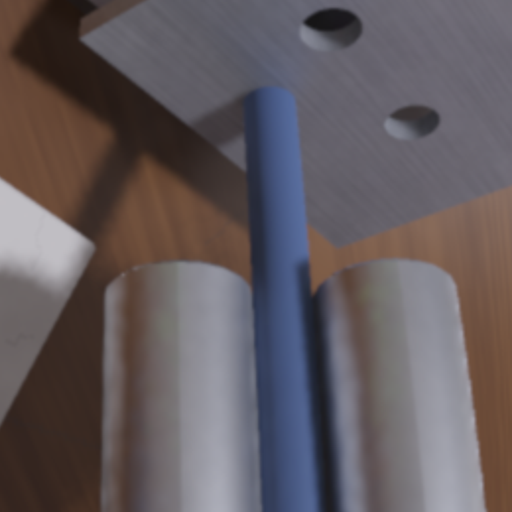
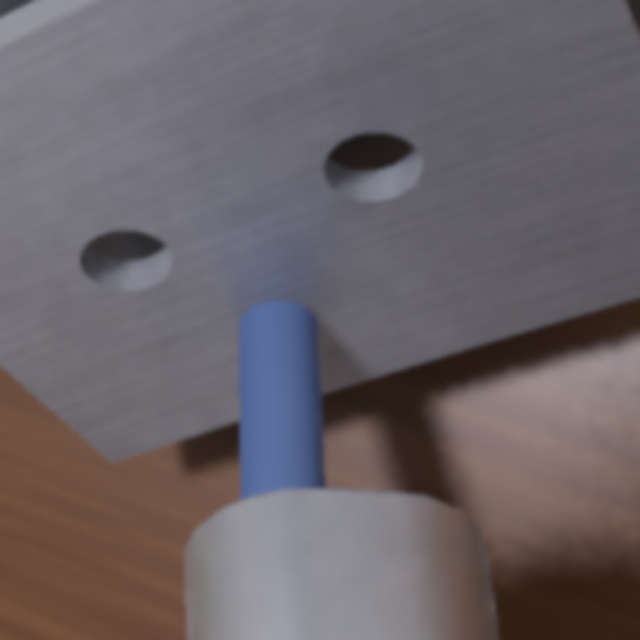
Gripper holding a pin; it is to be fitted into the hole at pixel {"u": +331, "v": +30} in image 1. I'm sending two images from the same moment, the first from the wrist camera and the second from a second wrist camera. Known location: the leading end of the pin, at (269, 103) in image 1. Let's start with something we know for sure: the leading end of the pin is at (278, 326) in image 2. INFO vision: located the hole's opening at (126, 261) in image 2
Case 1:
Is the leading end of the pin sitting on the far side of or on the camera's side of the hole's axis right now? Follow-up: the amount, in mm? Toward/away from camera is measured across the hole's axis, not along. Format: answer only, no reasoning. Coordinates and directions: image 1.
8.4 mm to the far side

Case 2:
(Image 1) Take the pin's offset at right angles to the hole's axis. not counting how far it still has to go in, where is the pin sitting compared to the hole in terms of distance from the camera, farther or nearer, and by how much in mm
farther, 8.4 mm

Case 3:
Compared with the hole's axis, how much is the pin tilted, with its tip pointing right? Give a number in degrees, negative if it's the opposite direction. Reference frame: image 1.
0
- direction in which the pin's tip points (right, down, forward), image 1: [0.00, -0.90, 0.43]
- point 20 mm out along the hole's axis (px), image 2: (119, 574)
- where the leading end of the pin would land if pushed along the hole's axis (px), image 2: (277, 323)
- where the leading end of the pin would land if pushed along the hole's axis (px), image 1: (268, 102)
